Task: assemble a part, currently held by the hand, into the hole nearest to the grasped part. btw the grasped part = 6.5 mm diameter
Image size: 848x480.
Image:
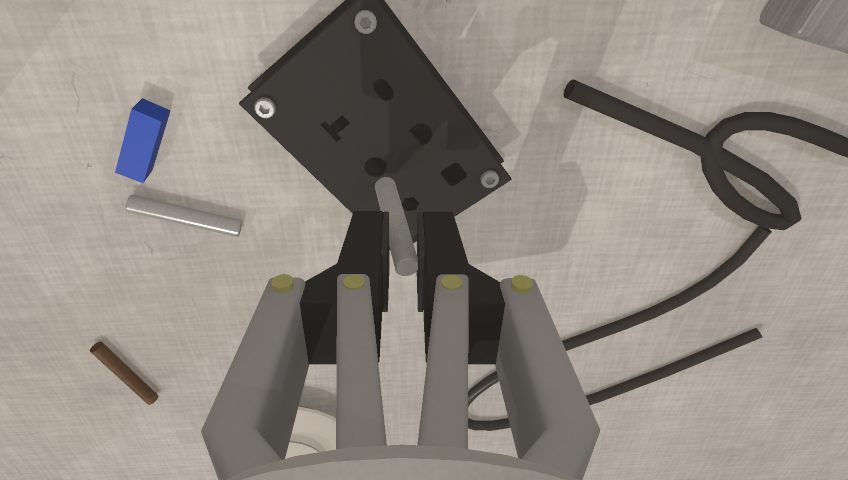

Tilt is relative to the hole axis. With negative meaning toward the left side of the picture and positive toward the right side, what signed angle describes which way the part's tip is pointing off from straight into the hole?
-8.0°
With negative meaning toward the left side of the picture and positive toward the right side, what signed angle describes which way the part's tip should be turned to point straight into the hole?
+8.0°
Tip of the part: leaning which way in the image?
Left
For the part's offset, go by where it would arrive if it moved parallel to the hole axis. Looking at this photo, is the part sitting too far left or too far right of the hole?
It's sitting too far right.
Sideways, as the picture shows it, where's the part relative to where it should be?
Too far right
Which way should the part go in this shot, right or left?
It should go left.
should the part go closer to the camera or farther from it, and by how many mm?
closer to the camera, 3.0 mm
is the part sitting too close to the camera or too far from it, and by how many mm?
too far from the camera, 3.0 mm
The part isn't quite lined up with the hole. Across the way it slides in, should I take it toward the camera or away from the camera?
toward
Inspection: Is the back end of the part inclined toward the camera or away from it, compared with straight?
The back end is inclined 4.0° away from the camera.
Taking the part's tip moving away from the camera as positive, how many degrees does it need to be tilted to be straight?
4.0°
